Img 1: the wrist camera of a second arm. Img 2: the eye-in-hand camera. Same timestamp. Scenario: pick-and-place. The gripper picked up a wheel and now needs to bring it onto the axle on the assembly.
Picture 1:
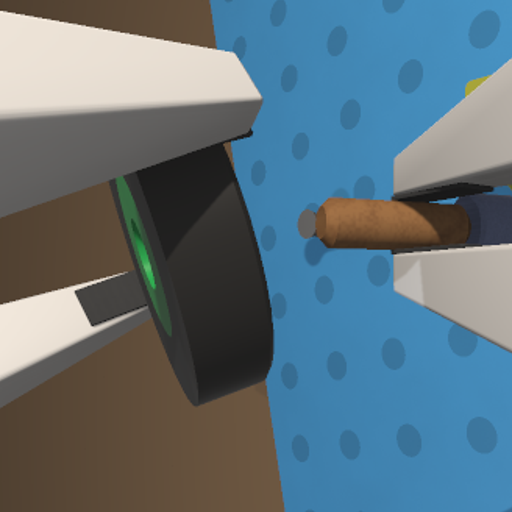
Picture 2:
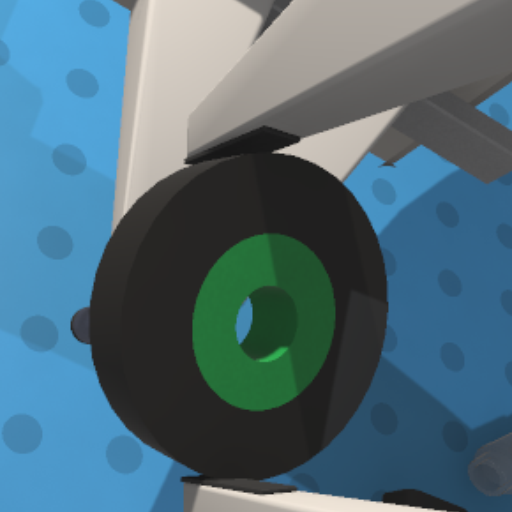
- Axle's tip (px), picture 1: [320, 222]
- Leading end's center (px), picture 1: [214, 234]
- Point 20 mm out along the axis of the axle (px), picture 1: [190, 217]
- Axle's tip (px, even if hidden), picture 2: [179, 316]
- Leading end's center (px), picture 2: [223, 316]
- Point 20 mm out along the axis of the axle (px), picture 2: [215, 312]
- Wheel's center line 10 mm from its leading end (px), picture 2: [265, 323]
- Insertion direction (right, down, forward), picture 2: [-0.18, -0.07, 0.98]
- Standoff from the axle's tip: 16.6 mm
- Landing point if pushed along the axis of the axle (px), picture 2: [193, 319]
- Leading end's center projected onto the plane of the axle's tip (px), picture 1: [321, 237]
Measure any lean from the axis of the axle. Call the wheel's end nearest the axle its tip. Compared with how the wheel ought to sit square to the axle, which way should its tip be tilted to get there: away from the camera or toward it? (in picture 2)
Away from the camera
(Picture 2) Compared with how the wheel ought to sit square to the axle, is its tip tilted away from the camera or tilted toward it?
Toward it
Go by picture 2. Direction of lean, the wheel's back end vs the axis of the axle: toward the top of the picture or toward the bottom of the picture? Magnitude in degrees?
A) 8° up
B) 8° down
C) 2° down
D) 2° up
B
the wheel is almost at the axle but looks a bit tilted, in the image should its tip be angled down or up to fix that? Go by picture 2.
its tip should be angled down.
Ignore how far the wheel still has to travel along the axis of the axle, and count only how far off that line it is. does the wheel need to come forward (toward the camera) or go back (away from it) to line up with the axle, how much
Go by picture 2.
forward, 2.3 mm
